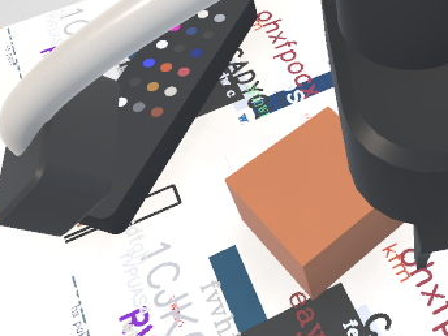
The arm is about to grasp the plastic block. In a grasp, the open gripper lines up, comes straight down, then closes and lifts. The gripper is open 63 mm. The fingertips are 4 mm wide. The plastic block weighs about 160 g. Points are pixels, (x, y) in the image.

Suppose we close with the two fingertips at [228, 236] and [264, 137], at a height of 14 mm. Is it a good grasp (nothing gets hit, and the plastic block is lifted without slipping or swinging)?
No
